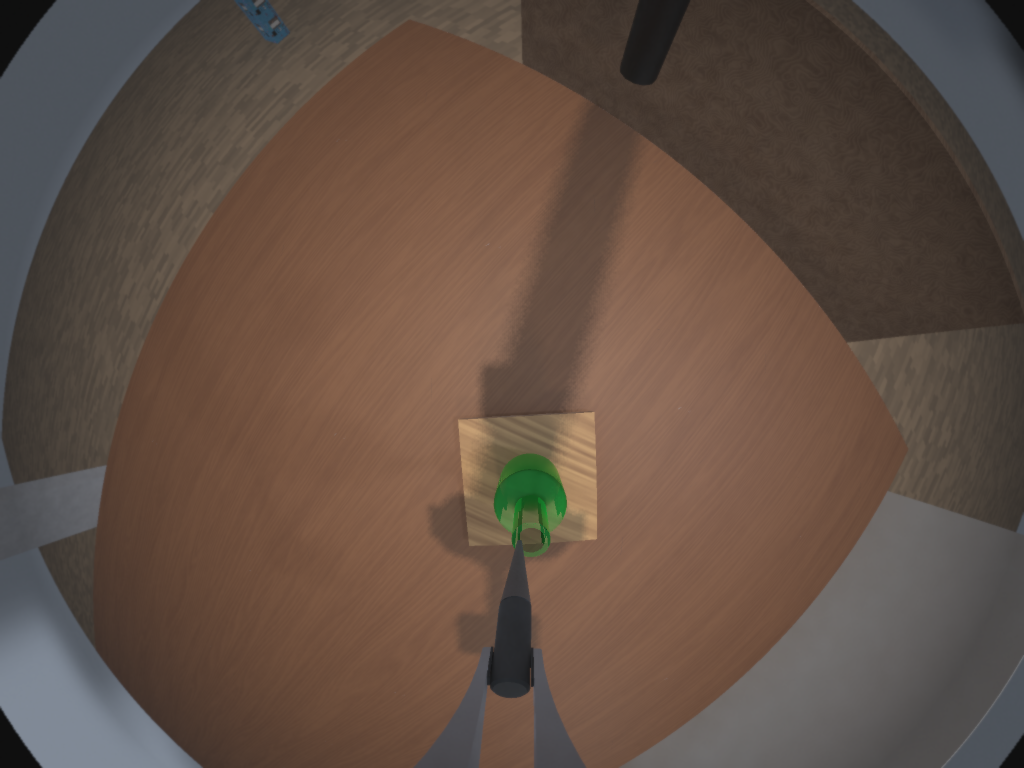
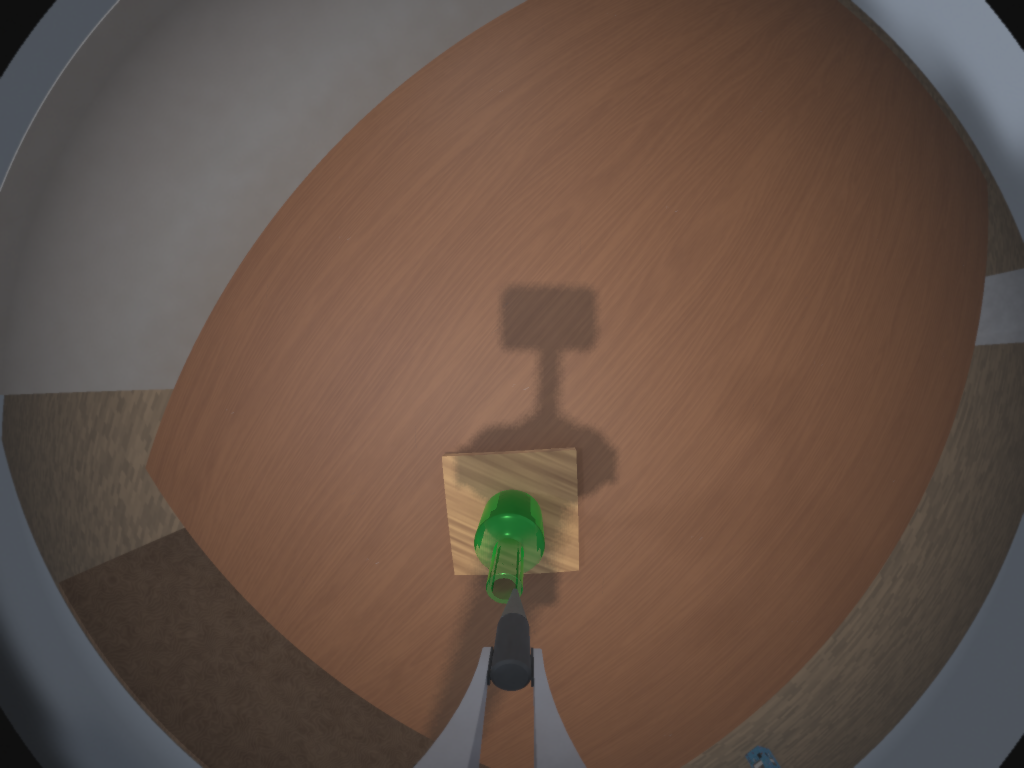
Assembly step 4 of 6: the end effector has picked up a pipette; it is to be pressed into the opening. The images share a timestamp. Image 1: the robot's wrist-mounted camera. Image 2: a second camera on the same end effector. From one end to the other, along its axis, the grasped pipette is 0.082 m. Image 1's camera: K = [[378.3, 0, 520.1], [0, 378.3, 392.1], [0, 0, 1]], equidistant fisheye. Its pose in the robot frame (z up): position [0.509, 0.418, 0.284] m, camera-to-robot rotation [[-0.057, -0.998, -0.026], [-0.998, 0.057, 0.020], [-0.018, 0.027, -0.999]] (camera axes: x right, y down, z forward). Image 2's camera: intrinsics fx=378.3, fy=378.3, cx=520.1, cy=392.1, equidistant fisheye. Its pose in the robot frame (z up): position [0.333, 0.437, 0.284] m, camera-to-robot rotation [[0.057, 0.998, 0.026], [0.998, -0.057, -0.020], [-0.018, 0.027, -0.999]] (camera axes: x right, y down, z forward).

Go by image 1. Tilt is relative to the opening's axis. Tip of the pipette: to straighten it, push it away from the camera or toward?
Away

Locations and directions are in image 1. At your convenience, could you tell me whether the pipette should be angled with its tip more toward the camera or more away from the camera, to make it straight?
Away

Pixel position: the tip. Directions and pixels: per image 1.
(519, 541)

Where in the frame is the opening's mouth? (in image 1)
(531, 540)

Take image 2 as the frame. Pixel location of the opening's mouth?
(504, 589)

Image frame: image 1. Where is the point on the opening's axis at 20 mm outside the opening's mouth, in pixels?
(531, 558)

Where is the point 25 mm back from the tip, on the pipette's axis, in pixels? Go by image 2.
(514, 608)

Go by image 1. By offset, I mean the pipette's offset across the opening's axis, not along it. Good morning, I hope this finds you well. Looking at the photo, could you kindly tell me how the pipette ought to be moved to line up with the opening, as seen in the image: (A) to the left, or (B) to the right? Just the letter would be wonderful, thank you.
B

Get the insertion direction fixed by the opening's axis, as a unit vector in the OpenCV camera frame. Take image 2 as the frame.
[0.02, -0.03, 1.00]

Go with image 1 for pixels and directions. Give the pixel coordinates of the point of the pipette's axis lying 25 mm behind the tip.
(517, 575)

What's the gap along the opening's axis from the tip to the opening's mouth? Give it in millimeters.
1.4 mm

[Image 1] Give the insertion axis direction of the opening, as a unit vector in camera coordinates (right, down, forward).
[0.02, -0.03, 1.00]

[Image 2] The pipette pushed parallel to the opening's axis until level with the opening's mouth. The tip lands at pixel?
(515, 589)

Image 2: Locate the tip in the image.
(515, 590)

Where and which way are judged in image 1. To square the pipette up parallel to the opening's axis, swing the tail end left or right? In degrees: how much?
right, 1°

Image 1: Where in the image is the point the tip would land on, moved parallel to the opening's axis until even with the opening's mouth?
(519, 540)
